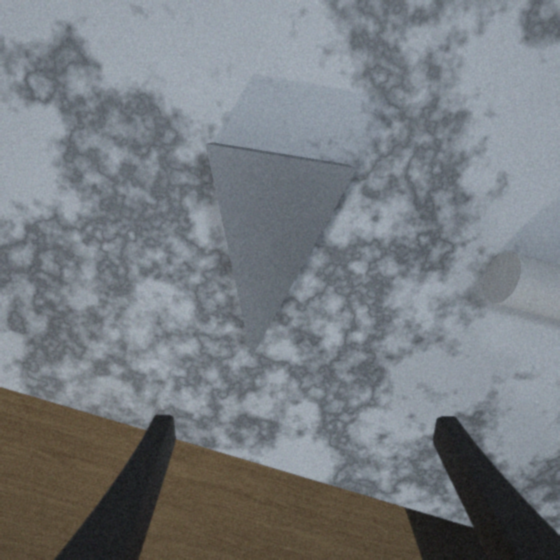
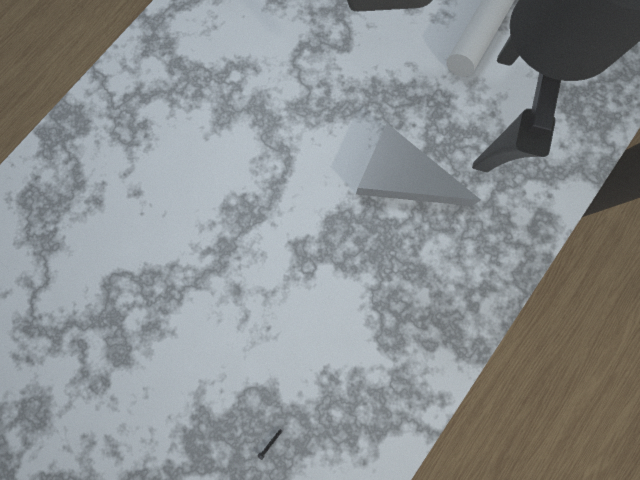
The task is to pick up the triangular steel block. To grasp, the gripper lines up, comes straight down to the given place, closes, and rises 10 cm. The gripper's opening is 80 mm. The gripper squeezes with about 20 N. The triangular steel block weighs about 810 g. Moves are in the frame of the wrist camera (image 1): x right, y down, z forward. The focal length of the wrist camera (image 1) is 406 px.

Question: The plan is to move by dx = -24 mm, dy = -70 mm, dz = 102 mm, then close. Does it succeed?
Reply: Yes

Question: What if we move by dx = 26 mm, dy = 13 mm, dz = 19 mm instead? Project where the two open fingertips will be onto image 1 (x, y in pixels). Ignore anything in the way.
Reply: (261, 445) and (485, 446)

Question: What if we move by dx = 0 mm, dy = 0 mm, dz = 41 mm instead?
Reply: (201, 391) and (396, 392)
